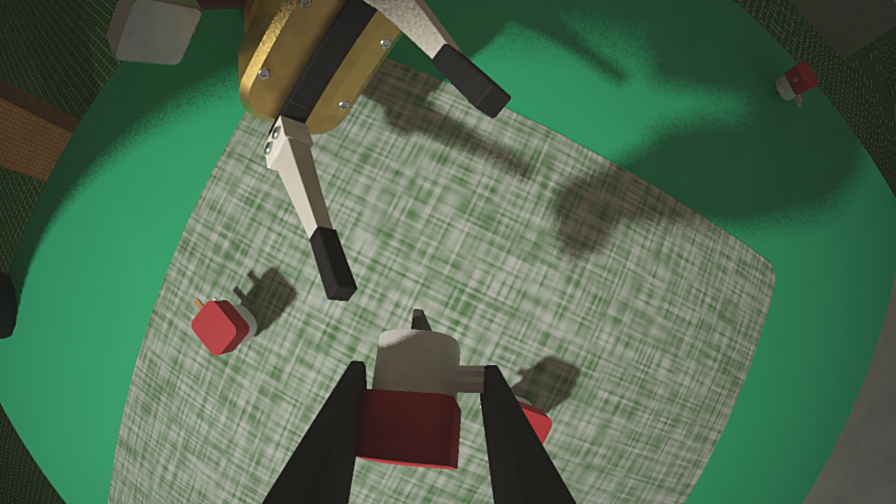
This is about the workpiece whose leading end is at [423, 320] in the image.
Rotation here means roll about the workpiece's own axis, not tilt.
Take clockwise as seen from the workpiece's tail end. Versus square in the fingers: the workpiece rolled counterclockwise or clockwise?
counterclockwise
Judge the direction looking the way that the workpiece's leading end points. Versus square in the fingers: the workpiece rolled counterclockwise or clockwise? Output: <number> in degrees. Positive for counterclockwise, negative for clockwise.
11
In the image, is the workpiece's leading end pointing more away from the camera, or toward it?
away
